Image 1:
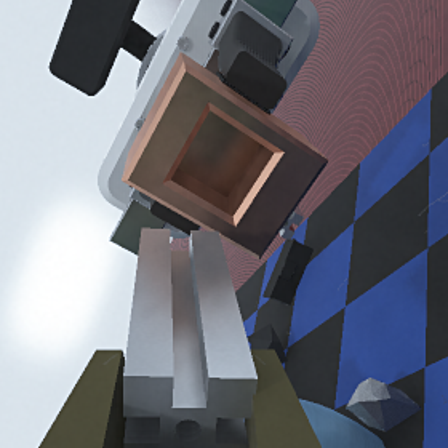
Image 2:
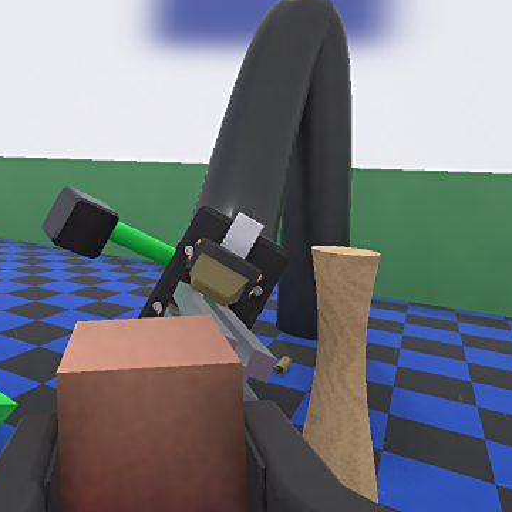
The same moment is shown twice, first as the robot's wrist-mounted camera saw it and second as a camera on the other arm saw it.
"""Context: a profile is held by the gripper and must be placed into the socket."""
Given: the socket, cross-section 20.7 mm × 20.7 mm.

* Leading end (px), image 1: (178, 266)
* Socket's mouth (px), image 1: (222, 168)
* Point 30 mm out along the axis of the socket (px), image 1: (233, 202)
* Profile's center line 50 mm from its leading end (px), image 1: (184, 363)
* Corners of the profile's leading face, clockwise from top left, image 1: (141, 227), (218, 231), (213, 301), (140, 298)
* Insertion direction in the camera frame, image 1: [-0.06, -0.54, 0.84]
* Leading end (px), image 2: (231, 377)
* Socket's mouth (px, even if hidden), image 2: (145, 403)
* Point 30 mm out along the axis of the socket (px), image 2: (142, 361)
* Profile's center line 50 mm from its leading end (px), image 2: (199, 325)
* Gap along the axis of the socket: 14.7 mm
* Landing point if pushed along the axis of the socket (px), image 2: (244, 400)
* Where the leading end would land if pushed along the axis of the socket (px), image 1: (177, 245)

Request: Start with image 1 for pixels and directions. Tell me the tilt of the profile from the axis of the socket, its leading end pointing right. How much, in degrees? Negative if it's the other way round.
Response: -1

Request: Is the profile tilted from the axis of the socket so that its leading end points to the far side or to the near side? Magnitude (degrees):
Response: Far side, 2 deg

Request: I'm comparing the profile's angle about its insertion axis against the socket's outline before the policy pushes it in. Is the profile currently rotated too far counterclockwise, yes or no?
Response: Yes.

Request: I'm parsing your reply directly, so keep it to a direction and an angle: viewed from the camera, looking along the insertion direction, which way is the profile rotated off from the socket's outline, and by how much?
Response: counterclockwise 28°

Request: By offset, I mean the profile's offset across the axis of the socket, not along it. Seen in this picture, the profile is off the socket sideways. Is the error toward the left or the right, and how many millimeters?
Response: Toward the left, 15.8 mm

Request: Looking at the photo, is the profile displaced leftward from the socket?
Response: Yes

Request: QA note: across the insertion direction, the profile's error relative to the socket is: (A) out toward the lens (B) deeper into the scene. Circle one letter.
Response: B

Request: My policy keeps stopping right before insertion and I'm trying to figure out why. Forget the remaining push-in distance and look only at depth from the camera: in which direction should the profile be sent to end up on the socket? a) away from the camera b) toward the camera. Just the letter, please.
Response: b

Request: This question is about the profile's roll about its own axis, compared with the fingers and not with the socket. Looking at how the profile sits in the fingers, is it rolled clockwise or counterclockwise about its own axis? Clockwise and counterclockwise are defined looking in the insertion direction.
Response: Clockwise

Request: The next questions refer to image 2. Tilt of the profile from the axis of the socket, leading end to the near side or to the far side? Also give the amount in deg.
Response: Far side, 2 deg

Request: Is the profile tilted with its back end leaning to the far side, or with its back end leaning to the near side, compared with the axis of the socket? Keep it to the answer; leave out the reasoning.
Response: Near side
